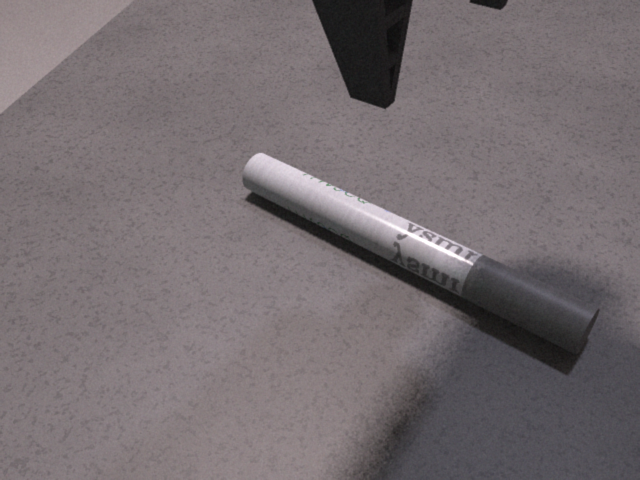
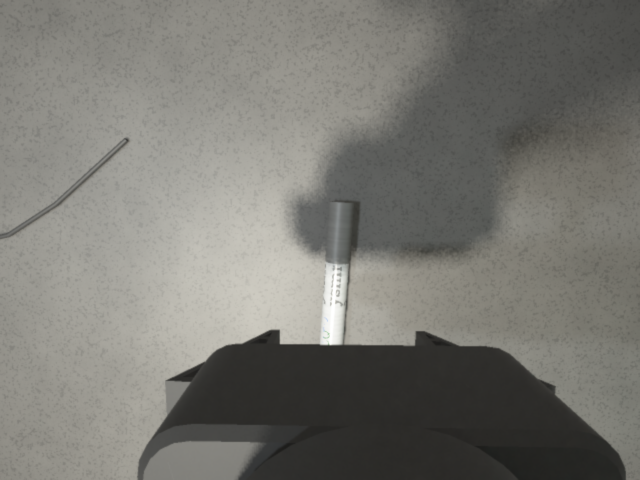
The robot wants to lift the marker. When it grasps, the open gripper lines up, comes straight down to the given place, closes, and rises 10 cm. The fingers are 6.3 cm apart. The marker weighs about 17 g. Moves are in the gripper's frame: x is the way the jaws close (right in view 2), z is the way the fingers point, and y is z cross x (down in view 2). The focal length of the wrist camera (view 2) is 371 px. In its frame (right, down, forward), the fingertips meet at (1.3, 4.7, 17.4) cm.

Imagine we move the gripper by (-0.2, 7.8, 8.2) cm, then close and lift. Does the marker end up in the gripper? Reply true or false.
true

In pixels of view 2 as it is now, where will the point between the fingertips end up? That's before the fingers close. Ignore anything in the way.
(336, 398)

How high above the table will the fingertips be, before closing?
0.5 cm

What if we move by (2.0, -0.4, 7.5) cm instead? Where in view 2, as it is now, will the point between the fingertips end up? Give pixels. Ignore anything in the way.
(371, 289)

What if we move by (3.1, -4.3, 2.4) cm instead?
(405, 242)

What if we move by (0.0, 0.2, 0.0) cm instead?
(347, 344)

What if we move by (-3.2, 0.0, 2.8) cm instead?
(285, 319)
